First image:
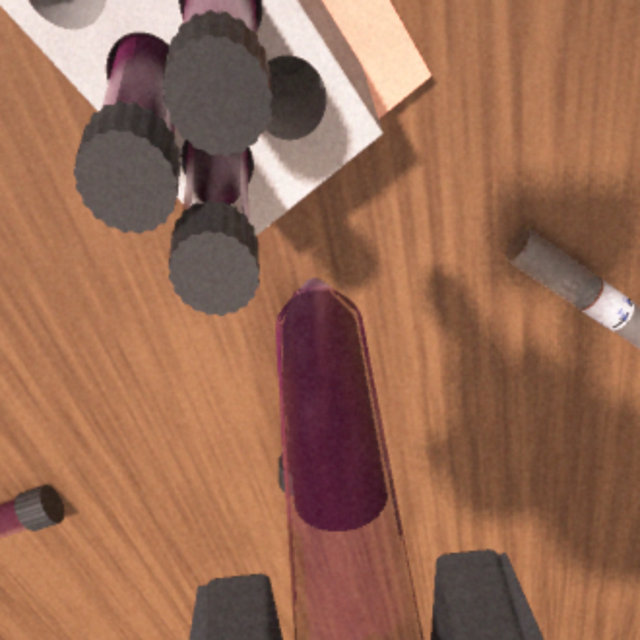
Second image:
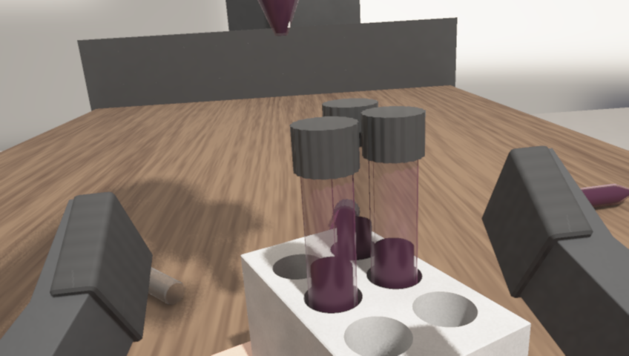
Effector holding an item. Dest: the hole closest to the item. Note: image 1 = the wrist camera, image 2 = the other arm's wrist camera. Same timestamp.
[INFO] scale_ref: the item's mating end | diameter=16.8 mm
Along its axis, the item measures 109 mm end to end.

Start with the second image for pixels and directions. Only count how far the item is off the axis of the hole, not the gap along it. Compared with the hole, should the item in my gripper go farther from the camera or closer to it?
It should go closer to the camera.
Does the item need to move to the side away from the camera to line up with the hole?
No
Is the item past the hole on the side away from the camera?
Yes
